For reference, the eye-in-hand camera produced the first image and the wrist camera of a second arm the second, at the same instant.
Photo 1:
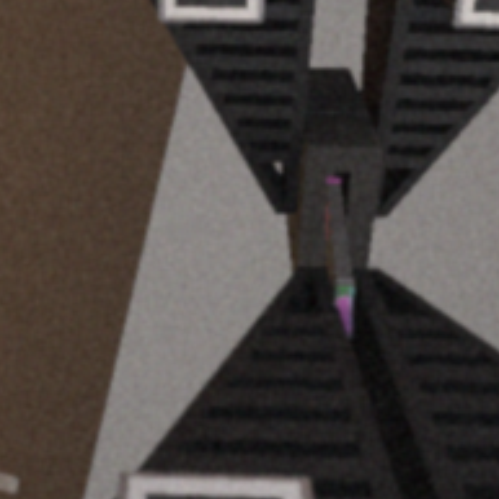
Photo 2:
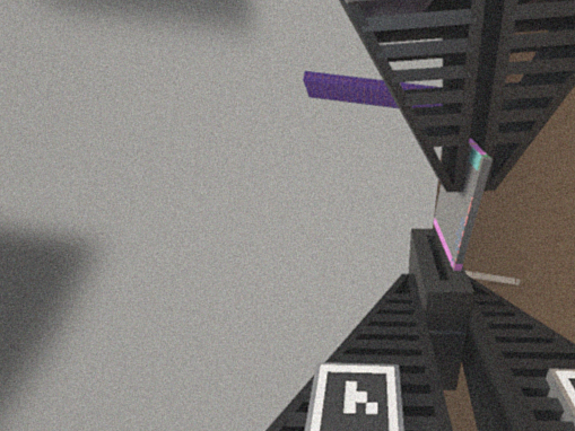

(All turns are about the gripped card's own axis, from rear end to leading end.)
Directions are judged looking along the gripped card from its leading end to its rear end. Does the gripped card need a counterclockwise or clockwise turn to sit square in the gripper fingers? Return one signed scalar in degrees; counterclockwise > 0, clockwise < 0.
3
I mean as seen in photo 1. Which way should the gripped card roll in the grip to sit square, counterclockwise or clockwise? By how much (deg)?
3 deg clockwise
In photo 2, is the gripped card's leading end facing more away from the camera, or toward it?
Away
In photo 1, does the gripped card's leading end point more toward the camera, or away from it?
Away
